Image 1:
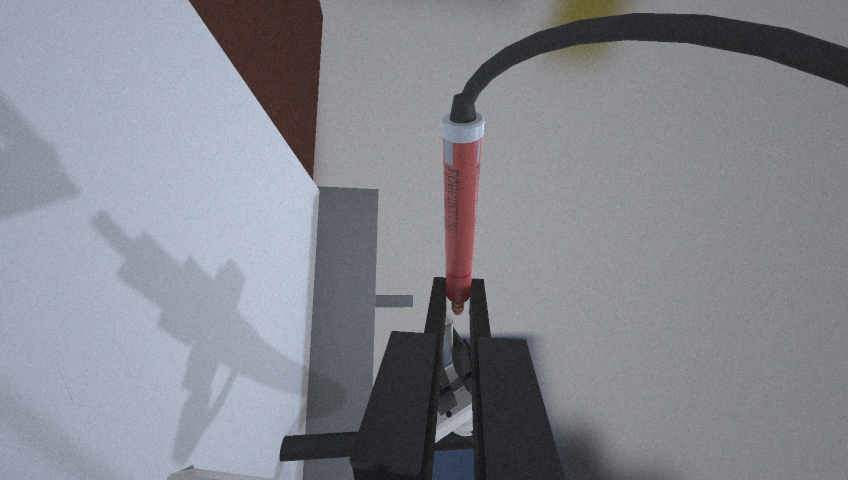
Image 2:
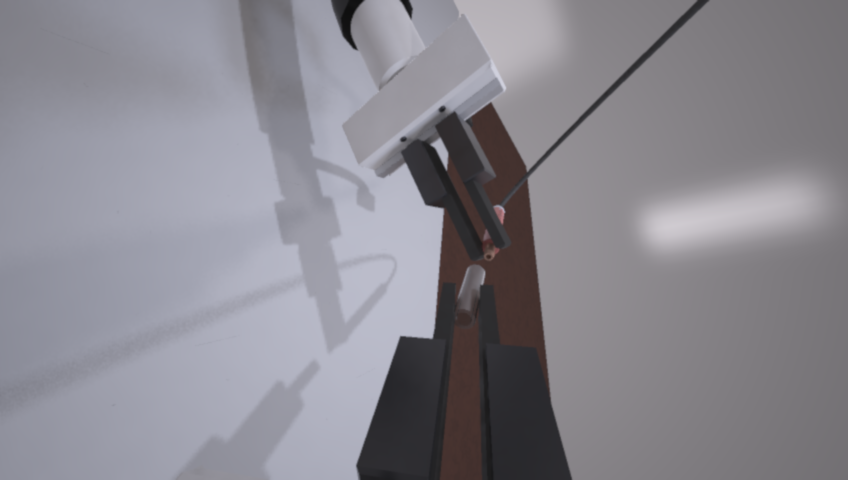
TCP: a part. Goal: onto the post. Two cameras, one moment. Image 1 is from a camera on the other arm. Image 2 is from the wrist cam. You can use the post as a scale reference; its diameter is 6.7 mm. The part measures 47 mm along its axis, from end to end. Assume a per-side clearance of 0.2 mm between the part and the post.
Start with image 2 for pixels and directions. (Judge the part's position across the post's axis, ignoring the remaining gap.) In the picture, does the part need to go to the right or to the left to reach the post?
It needs to go to the right.
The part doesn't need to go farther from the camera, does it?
No, it doesn't.
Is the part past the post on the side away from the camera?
Yes
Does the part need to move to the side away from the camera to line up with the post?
No
